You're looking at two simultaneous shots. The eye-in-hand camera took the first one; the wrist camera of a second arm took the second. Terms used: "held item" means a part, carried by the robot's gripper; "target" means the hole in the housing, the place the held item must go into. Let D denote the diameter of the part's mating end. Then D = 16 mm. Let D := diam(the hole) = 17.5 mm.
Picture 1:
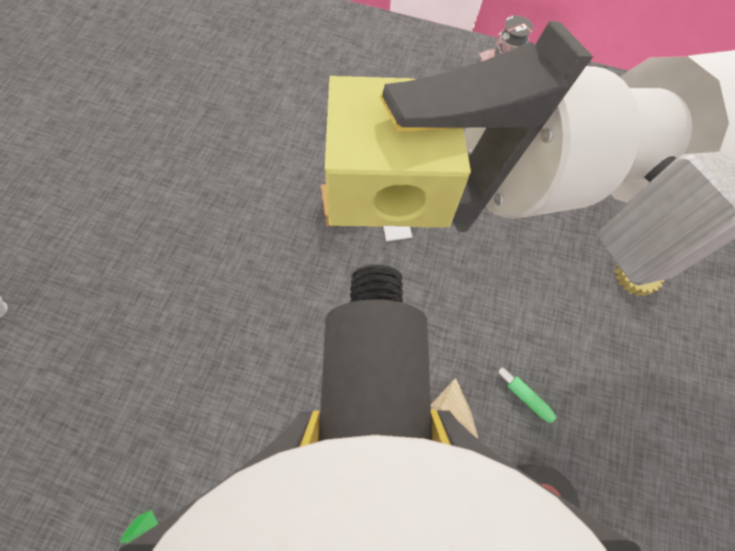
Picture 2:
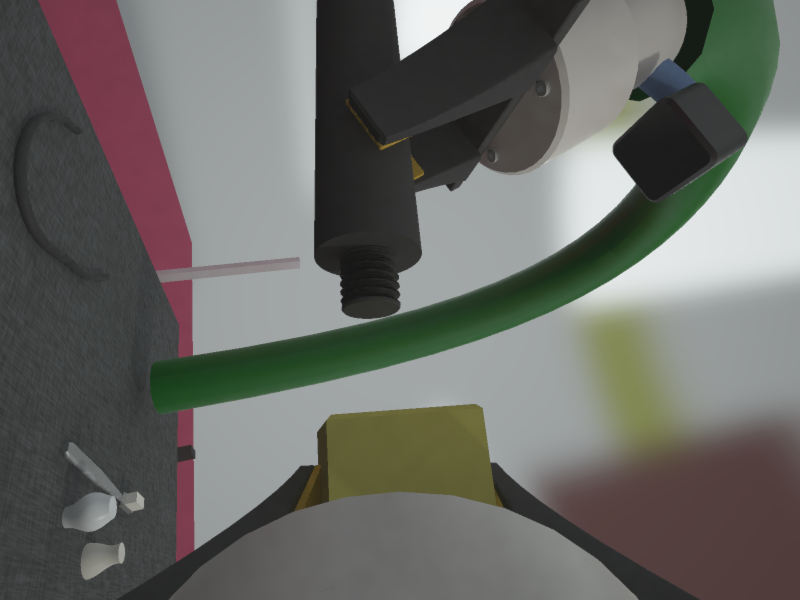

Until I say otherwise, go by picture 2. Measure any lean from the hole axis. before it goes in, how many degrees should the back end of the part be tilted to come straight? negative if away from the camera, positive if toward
+2°

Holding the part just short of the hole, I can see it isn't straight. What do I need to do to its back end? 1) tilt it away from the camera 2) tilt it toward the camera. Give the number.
2

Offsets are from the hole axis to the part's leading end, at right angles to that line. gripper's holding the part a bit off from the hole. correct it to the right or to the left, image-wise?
to the right

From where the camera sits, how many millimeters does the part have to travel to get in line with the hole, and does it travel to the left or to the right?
1 mm, to the right

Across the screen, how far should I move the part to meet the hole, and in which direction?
1 mm to the right

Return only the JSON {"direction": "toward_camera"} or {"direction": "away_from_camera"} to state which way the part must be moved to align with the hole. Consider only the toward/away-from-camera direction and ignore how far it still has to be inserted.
{"direction": "toward_camera"}

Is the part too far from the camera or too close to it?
Too far from the camera, by 8 mm.
